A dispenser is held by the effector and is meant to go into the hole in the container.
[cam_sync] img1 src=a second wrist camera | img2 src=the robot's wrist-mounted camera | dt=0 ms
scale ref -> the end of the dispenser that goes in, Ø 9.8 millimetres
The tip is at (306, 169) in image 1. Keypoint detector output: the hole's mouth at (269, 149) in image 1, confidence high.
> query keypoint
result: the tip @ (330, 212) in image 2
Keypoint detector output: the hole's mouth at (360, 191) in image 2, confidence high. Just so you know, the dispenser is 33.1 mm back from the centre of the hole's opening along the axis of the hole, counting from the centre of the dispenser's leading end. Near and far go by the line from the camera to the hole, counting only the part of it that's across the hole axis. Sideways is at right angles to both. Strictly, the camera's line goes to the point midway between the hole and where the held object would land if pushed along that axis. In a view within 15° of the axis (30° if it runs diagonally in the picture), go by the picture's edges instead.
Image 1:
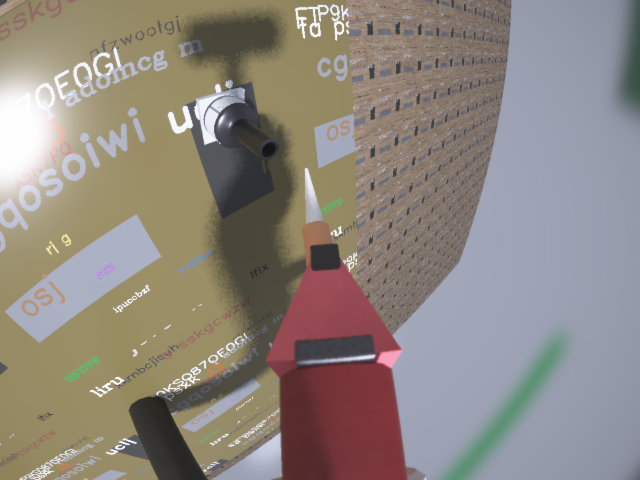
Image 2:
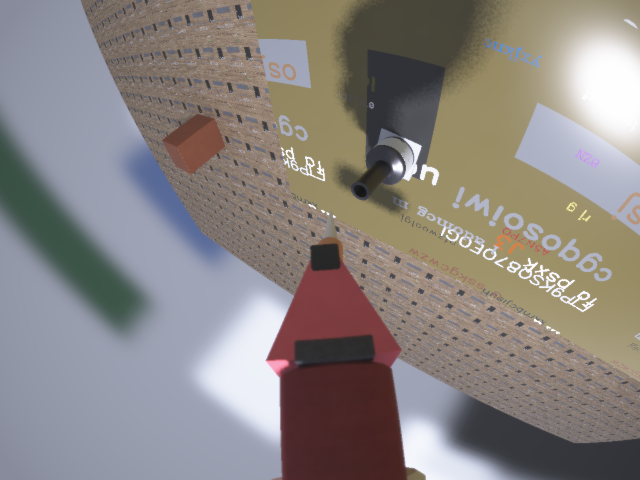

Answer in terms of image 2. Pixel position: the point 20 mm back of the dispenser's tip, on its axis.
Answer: (330, 227)
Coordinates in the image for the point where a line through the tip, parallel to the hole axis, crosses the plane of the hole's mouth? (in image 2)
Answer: (354, 188)
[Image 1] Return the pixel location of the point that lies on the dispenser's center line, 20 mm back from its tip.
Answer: (310, 196)
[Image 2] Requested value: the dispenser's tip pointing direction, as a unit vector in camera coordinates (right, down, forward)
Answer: [0.03, -0.58, 0.82]
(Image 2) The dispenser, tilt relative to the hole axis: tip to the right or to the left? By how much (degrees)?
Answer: 20.0 deg left
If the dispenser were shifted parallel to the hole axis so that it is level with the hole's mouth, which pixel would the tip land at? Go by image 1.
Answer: (275, 146)
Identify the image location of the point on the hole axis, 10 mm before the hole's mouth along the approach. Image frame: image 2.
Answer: (353, 197)
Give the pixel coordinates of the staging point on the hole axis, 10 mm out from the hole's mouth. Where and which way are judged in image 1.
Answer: (277, 155)
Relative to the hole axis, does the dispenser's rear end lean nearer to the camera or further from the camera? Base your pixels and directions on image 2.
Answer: nearer
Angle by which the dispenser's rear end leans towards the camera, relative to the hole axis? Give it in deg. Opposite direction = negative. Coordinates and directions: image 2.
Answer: 27.3
